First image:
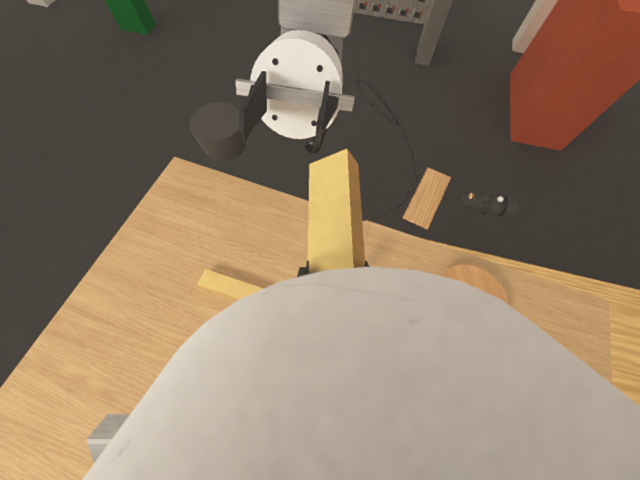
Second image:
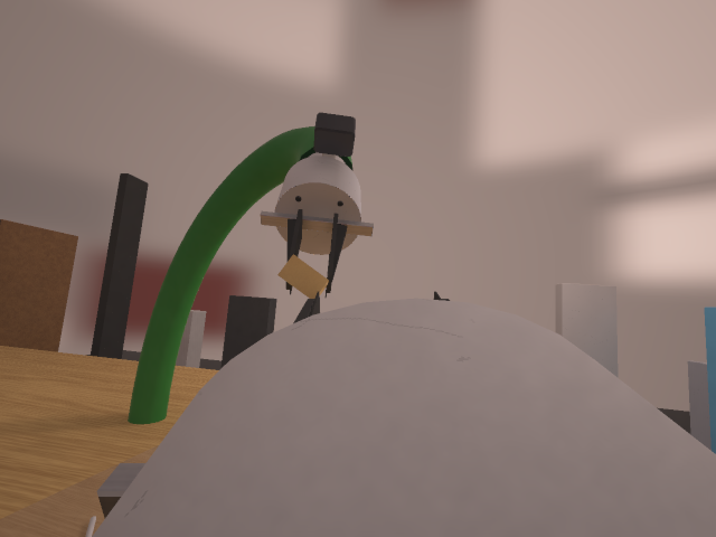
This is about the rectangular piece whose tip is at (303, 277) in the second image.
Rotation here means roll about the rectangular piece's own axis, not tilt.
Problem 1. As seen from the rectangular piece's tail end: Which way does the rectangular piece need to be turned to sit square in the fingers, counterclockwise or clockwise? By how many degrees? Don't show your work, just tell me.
31 degrees clockwise
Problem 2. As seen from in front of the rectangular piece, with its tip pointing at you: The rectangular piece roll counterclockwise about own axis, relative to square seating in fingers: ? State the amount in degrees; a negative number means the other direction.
-31
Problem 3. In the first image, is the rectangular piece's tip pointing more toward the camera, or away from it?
Away
